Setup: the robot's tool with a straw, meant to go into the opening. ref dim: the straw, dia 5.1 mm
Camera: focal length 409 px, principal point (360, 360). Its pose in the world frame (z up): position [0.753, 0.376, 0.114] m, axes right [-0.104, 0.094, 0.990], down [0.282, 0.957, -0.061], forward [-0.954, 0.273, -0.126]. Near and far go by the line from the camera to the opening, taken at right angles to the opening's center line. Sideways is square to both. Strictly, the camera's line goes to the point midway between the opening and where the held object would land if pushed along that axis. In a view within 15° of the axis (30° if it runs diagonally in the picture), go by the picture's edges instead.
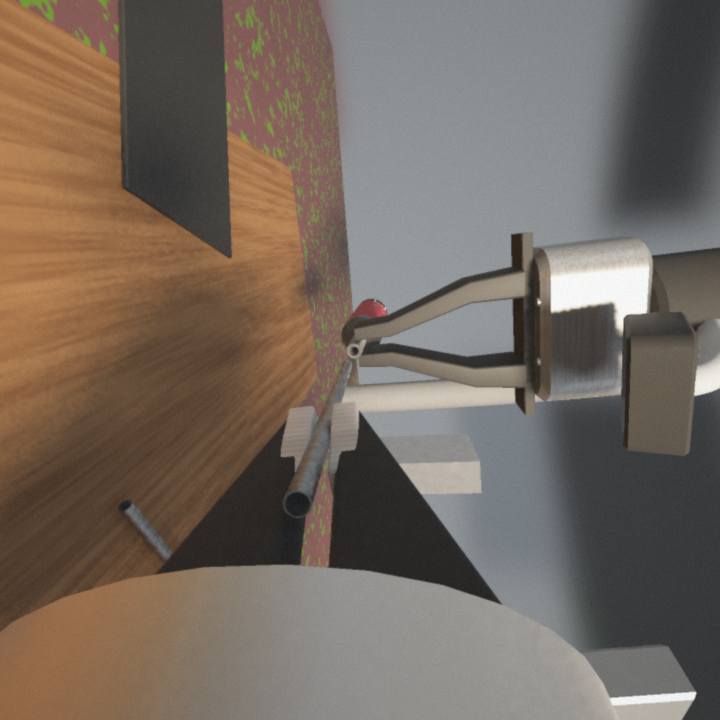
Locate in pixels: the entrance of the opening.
(353, 351)

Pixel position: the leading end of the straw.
(347, 364)

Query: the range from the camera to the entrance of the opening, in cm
24.0 cm

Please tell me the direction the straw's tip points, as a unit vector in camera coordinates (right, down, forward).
[0.03, -0.15, 0.99]

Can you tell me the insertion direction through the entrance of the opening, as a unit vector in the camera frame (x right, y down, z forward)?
[0.11, -0.28, 0.95]

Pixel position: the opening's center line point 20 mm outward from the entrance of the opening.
(349, 360)

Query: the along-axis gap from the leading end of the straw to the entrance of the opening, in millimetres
23

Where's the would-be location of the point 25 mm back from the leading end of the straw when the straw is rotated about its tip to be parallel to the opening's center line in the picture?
(339, 380)

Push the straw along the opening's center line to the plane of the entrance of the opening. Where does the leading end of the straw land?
(353, 353)

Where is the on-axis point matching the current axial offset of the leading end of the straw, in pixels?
(348, 362)

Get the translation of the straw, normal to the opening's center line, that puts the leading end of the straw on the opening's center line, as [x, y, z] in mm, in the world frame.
[0.0, -1.2, 0.6]

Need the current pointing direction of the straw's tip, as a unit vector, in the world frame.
[-0.99, 0.13, -0.09]

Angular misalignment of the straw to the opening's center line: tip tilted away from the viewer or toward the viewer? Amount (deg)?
9.1° away

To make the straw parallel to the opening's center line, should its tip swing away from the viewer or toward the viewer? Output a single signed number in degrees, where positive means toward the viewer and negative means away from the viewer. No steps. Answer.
9.1

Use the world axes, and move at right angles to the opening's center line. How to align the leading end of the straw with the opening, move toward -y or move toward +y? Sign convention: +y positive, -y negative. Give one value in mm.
-1

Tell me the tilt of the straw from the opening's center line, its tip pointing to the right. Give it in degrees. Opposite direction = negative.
-1.1

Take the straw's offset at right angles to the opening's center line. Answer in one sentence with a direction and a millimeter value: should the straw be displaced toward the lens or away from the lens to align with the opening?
It should be displaced 1 mm toward the lens.

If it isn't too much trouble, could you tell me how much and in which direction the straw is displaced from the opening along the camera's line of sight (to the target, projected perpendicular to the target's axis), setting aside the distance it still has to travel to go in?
1 mm away from the camera
